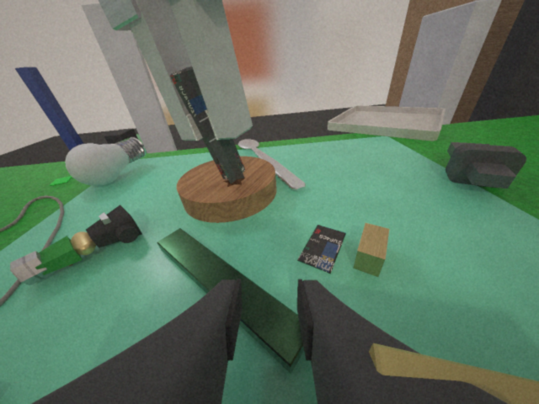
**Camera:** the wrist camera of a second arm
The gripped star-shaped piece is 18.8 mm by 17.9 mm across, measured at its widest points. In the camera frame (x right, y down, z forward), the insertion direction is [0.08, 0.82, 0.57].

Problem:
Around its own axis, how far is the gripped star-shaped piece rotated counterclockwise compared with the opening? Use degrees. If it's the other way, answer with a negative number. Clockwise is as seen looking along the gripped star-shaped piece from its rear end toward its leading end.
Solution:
+11
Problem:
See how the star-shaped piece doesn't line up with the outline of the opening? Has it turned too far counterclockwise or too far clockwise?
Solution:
counterclockwise
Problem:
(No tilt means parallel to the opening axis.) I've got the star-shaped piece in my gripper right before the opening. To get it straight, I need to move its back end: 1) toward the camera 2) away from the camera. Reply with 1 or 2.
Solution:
2
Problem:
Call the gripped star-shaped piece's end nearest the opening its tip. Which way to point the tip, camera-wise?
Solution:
Toward the camera.
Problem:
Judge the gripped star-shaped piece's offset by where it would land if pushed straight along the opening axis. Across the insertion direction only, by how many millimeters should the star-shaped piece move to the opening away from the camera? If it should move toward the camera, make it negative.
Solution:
+5.8 mm
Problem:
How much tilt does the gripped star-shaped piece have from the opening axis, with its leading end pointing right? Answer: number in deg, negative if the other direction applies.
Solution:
+12
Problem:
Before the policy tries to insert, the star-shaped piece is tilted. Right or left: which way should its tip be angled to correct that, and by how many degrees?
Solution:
Left, 12 degrees
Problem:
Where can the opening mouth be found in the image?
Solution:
(234, 181)
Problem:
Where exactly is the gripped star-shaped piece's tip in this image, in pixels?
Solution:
(235, 176)
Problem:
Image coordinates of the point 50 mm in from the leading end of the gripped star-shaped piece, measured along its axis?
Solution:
(205, 111)
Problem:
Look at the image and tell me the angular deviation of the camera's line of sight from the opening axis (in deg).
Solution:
63 degrees
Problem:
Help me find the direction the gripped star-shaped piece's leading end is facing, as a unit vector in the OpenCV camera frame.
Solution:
[0.26, 0.71, 0.65]
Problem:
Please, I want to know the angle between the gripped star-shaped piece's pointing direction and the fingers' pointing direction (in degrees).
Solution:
8 degrees
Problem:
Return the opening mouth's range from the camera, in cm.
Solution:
16.5 cm
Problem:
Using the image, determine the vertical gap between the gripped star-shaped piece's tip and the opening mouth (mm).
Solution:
6.6 mm
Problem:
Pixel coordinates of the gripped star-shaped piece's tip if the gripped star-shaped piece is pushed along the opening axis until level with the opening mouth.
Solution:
(237, 184)
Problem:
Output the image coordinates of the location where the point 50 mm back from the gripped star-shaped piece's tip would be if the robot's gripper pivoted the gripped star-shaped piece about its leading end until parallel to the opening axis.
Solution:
(221, 106)
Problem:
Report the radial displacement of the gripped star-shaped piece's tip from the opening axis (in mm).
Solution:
6.0 mm
